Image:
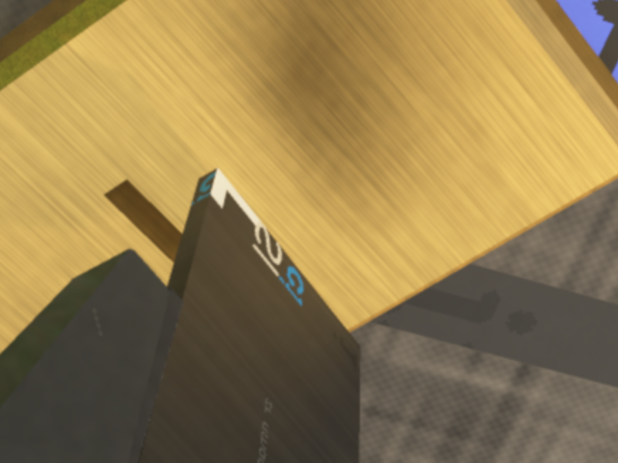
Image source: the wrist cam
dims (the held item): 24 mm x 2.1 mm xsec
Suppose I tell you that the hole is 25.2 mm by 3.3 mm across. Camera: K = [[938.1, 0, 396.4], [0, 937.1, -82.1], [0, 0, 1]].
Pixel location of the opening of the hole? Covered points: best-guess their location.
[195, 265]

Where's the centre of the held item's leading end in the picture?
[282, 263]

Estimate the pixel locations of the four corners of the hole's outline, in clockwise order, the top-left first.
[103, 194], [127, 178], [282, 332], [258, 345]

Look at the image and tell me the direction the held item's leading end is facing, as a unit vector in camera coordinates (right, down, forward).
[-0.03, -0.32, 0.95]

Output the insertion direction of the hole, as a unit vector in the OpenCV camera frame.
[0.00, -0.36, 0.93]

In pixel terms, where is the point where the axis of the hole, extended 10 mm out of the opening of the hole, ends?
[175, 339]

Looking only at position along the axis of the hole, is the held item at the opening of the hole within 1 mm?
no

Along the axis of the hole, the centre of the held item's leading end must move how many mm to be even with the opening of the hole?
9.0 mm

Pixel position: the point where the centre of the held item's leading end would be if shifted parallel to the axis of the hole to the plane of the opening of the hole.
[292, 202]

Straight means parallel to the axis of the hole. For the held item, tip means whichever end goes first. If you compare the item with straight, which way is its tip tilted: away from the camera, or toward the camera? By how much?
Away from the camera, 3 degrees

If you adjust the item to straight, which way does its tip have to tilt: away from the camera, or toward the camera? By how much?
Toward the camera, 3 degrees

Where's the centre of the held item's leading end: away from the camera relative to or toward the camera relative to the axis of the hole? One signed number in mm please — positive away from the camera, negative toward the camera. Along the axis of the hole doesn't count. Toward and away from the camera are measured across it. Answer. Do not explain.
-10.5

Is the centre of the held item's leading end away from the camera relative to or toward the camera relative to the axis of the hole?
toward

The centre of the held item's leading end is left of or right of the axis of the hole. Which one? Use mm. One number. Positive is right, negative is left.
8.4

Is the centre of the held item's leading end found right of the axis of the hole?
yes

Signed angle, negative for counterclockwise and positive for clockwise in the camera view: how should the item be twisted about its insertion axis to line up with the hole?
-5°

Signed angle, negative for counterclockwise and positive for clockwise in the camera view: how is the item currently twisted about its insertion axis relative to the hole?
5°

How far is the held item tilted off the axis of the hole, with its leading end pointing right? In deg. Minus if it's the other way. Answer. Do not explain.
-1

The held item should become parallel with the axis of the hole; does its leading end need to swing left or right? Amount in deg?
right, 1 deg
